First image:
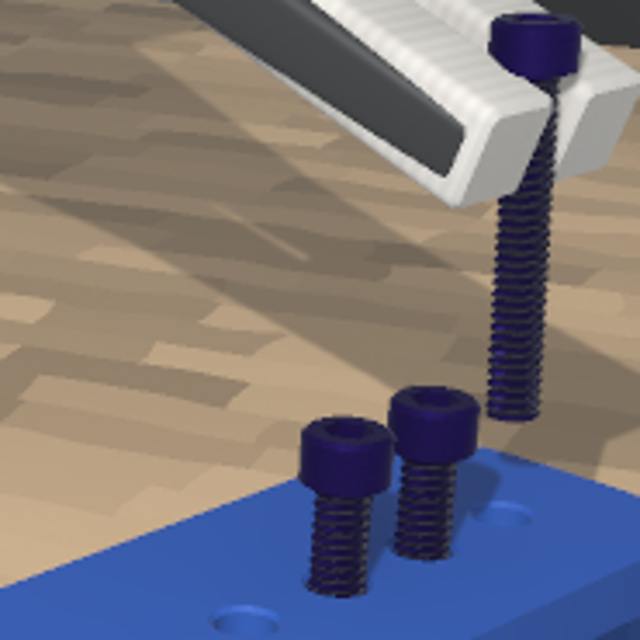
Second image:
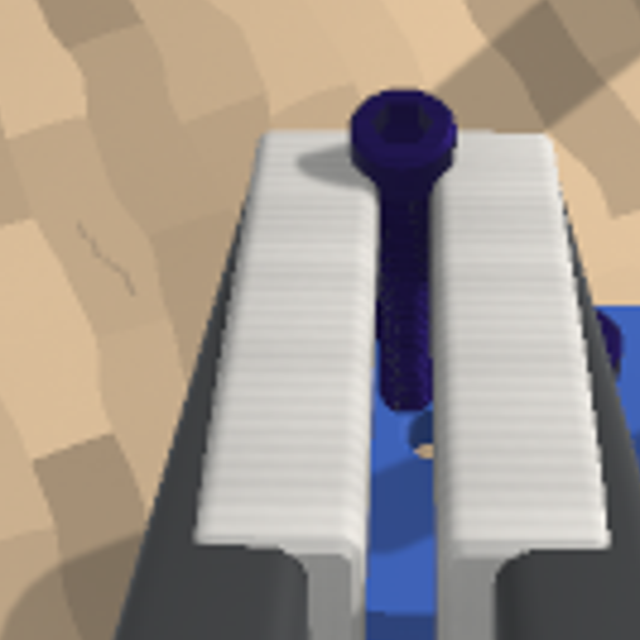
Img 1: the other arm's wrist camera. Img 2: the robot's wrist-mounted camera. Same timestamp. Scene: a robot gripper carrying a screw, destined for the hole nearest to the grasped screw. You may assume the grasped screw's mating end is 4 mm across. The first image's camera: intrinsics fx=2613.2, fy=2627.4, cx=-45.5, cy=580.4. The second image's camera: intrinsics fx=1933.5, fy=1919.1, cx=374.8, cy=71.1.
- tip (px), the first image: (512, 415)
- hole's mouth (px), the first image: (501, 513)
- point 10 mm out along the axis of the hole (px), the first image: (515, 381)
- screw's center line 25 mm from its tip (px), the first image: (533, 64)
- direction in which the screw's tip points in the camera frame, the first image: [0.02, 0.94, 0.35]
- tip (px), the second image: (407, 391)
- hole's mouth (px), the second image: (435, 431)
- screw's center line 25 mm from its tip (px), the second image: (402, 157)
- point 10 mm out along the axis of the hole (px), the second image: (438, 345)
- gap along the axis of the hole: 6.6 mm
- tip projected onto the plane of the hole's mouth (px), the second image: (406, 447)
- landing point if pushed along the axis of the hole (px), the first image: (503, 501)
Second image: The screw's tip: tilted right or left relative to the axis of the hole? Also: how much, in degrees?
right, 0.9 degrees
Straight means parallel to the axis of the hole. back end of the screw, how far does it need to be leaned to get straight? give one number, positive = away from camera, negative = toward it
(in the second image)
+3.4°
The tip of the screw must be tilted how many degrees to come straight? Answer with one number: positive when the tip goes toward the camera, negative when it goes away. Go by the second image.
+3.4°
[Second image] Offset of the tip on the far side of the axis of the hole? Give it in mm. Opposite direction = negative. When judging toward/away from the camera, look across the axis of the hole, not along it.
-1.4
